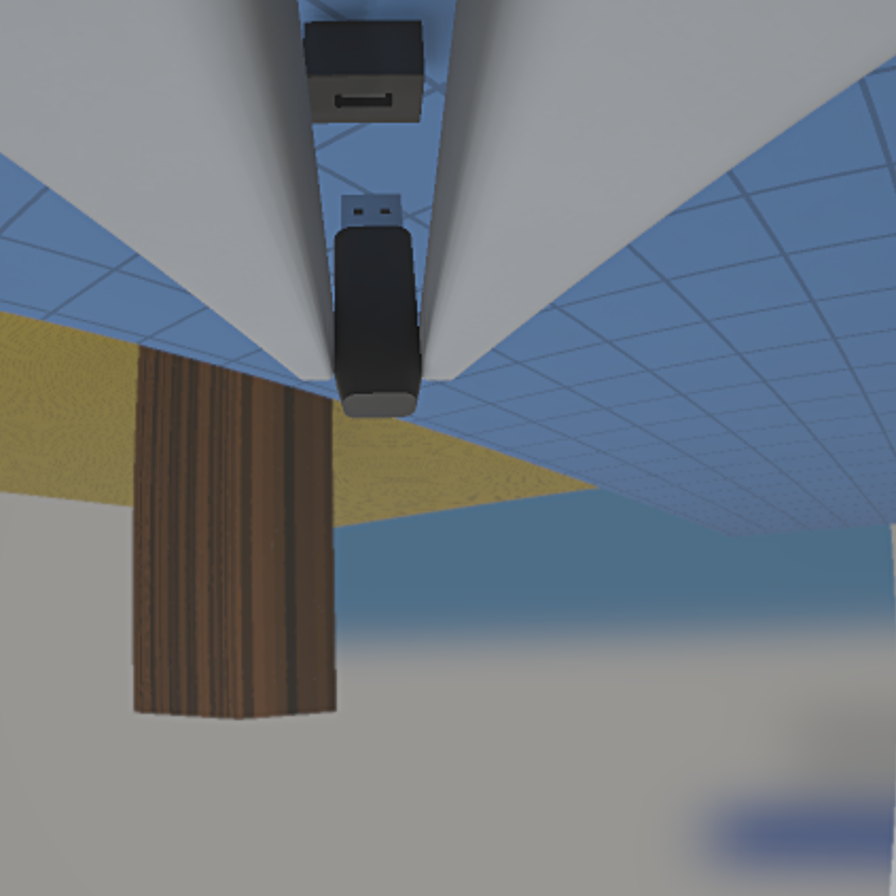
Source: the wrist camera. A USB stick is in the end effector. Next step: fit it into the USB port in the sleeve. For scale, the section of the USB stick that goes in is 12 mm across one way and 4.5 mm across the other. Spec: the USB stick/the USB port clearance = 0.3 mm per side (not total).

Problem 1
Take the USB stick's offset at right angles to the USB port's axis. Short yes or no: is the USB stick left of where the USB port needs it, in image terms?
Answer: No
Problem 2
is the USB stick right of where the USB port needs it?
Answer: yes
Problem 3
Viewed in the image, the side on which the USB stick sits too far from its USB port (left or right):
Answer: Right
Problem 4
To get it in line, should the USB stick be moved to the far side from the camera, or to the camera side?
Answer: To the far side from the camera, 4.0 mm.
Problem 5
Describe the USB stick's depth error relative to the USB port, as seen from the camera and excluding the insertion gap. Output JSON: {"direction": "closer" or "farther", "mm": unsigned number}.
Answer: {"direction": "closer", "mm": 4.0}
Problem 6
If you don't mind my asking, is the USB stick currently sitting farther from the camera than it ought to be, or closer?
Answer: closer
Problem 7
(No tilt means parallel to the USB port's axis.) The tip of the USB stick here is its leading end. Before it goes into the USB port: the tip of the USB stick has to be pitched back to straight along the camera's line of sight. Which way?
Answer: Toward the lens
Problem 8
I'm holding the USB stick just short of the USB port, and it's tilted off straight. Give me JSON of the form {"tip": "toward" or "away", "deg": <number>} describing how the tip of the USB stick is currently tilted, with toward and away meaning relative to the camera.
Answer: {"tip": "away", "deg": 17}
